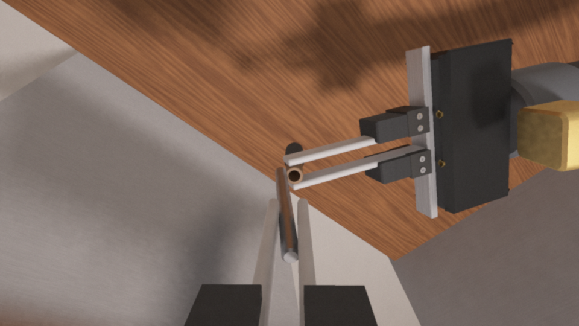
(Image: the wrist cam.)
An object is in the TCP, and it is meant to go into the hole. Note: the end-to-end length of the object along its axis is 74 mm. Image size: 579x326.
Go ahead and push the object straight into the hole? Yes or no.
No. Tilt the object's rear end 6° to the left and 5° nearer to the camera, pivoting on its tip. Shift the object 8.4 mm to the right and 4.0 mm further from the camera. Then guide it straight in.
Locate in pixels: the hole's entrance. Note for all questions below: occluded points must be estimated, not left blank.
(294, 176)
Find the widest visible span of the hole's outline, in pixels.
12 px
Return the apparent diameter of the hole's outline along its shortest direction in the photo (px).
11 px
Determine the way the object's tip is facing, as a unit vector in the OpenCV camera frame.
[-0.07, -0.40, 0.92]
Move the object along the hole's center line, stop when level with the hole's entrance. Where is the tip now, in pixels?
(281, 169)
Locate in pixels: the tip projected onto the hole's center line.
(294, 178)
